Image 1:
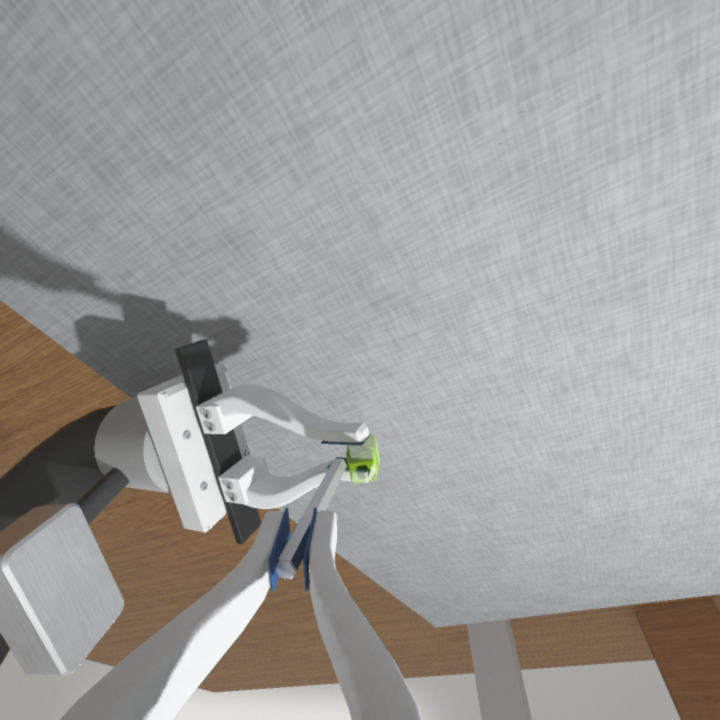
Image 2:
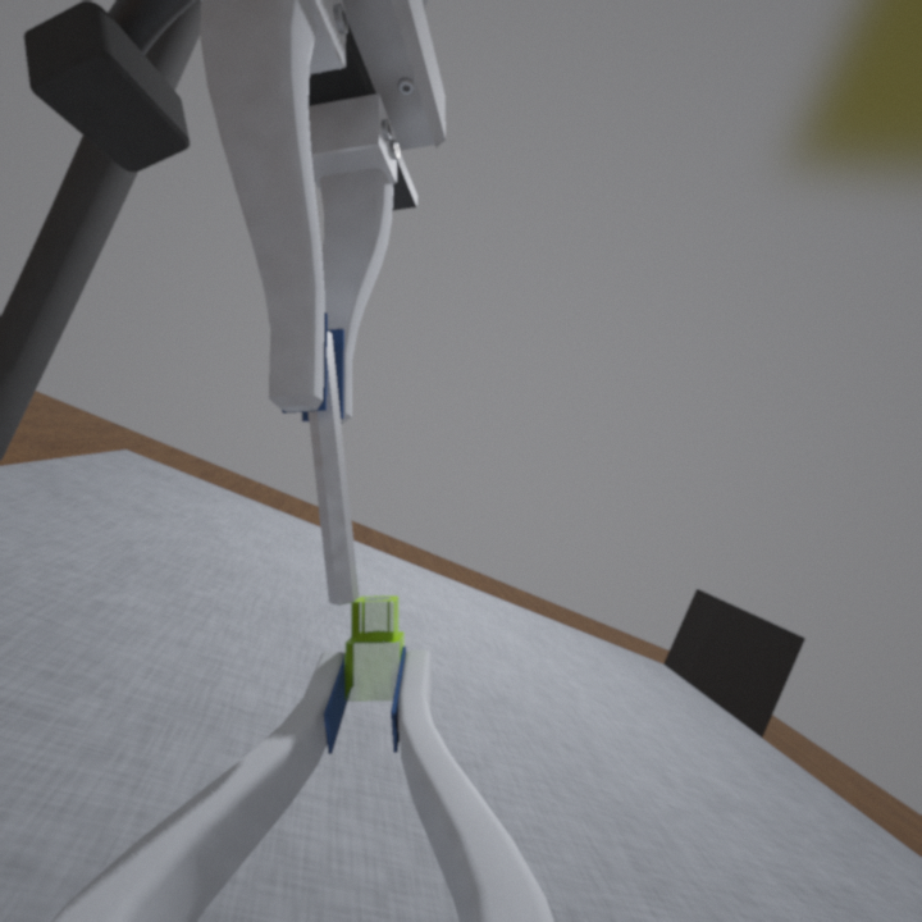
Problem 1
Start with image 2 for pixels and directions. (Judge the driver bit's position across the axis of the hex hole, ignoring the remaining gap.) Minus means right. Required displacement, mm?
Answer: -8.0 mm
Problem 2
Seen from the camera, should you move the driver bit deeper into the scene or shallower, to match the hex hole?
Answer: Deeper
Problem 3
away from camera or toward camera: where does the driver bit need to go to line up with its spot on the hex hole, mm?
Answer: away from camera, 8.3 mm
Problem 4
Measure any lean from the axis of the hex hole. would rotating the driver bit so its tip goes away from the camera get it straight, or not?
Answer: no
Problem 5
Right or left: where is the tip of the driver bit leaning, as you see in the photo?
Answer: right
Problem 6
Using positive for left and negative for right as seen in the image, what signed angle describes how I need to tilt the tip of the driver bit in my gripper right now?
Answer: 6.2°
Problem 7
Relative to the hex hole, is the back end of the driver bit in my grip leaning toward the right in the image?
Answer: No
